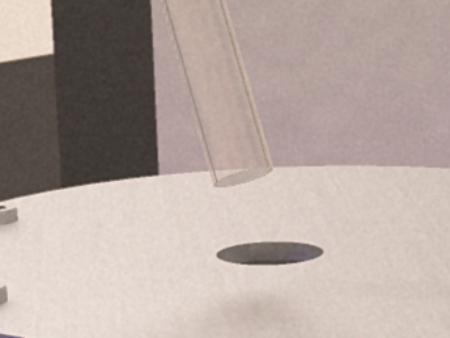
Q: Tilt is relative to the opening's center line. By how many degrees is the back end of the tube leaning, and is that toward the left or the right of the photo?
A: 13.9°, toward the left.

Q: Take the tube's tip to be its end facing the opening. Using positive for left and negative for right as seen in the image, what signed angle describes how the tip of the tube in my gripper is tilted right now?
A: -13.9°

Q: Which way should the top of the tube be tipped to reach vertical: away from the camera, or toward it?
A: toward

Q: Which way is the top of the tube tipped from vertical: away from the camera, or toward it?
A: away

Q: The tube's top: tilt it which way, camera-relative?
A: Toward the camera.

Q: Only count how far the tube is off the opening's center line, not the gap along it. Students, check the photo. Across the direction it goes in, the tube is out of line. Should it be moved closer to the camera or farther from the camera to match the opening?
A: Farther

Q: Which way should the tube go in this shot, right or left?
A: It should go right.

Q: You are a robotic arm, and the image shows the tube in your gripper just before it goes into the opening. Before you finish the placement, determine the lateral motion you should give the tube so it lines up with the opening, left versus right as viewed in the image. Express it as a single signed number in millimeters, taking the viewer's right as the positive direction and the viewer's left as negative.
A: +3 mm
